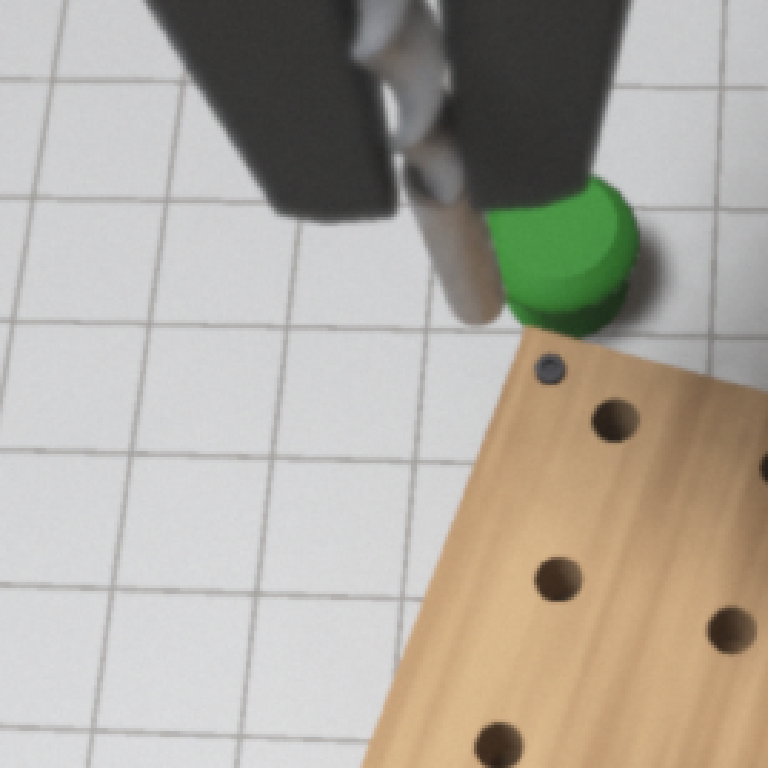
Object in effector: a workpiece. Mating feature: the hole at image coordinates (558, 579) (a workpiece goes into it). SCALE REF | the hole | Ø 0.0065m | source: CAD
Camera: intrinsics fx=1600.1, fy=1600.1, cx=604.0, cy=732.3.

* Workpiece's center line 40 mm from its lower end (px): (404, 67)
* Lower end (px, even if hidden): (477, 299)
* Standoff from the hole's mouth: 86 mm

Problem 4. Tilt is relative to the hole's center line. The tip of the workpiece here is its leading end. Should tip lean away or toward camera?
toward

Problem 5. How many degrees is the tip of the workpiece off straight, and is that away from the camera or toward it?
13°, away from the camera
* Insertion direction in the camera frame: [0.06, 0.25, 0.97]
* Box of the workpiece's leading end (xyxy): [453, 275, 501, 322]
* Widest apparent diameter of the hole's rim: 50 px
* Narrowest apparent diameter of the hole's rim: 46 px

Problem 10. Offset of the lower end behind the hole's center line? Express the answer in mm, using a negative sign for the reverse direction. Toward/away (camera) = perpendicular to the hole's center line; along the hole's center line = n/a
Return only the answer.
-8

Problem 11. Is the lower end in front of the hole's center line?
Yes
